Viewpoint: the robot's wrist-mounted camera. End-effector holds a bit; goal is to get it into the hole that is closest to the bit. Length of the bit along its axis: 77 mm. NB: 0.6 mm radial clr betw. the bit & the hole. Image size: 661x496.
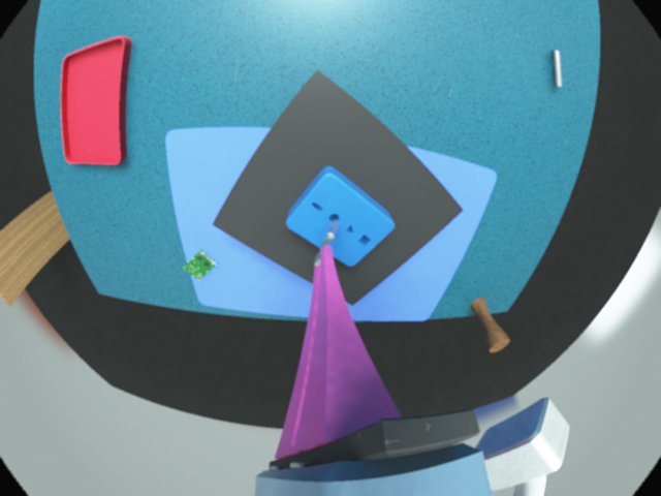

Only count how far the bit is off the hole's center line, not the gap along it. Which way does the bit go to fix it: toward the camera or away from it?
Toward the camera, 4 mm.
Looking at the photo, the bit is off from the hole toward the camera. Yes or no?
No
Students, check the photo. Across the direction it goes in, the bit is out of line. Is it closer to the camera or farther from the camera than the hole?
Farther
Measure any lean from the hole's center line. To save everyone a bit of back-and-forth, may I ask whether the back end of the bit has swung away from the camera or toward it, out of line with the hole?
Toward
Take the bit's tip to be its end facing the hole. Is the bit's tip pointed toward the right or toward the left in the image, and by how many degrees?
Toward the right, 8.7°
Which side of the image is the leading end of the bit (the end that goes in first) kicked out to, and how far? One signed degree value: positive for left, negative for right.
-8.7°
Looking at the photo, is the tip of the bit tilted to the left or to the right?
To the right.
